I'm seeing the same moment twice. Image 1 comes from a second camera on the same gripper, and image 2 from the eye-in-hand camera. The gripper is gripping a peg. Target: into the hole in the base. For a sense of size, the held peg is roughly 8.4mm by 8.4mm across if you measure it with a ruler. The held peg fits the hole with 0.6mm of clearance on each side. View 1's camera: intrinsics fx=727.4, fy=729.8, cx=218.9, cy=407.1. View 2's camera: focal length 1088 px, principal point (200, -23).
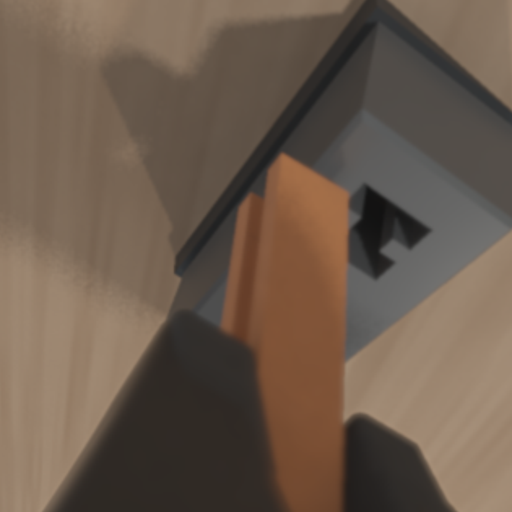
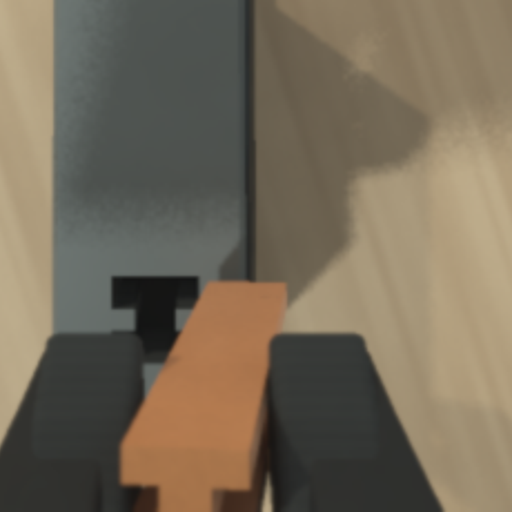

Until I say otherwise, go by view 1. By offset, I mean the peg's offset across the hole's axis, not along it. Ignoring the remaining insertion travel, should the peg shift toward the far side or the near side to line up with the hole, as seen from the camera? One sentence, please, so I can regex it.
It should shift toward the far side.

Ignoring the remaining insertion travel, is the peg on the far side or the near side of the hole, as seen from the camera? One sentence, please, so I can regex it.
It is on the near side.

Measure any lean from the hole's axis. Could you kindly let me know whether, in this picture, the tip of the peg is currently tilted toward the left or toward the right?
The tip is tilted toward the left.

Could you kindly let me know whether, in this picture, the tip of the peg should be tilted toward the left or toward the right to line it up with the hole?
The tip should be tilted toward the right.

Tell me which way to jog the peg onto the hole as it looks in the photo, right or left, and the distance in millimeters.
Right, 9 millimeters

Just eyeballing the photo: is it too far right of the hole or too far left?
It's too far left.

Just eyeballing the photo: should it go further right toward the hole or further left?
It should go further right.

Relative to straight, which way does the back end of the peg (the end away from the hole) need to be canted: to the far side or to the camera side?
Camera side
